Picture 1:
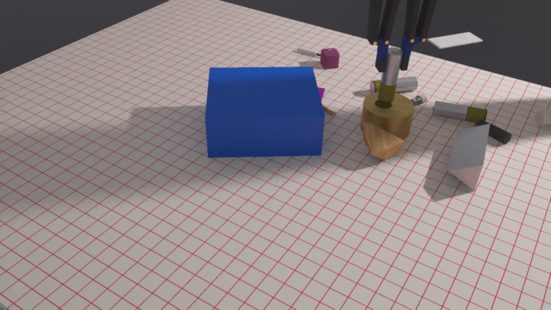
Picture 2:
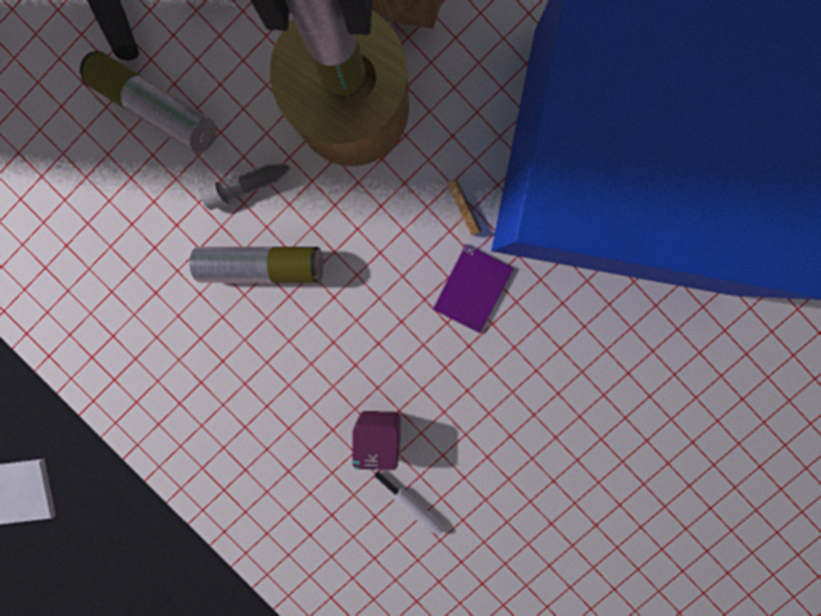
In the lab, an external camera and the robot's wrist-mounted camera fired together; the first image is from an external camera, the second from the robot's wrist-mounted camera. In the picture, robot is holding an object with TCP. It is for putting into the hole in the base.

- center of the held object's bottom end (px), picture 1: [385, 98]
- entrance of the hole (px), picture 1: [383, 104]
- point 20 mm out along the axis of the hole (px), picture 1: [385, 90]
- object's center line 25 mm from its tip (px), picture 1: [388, 82]
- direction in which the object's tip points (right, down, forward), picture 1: [-0.02, 0.77, 0.63]
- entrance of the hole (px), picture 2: [352, 77]
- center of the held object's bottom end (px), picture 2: [343, 75]
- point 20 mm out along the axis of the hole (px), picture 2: [344, 53]
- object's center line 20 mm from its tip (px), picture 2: [334, 48]
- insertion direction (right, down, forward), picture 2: [0.03, -0.07, 1.00]
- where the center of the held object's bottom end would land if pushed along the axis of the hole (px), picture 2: [345, 82]
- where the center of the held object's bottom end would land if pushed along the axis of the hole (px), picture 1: [384, 102]
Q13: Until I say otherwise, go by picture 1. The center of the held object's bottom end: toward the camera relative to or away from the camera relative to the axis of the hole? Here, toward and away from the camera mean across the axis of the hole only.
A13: away
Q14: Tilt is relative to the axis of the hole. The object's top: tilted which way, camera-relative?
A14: Toward the camera.
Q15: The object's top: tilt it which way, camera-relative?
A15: Away from the camera.
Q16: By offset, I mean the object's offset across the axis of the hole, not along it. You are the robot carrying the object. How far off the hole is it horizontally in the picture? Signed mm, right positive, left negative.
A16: +2 mm
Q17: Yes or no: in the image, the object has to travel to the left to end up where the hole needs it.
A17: Yes
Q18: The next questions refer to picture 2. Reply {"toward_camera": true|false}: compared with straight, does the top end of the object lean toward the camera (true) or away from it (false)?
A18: {"toward_camera": false}
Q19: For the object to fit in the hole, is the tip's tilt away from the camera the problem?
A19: No
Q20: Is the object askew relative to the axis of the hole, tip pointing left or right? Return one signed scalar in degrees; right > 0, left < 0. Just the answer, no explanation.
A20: -1.2
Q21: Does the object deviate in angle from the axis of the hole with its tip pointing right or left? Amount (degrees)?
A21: left, 1.2°
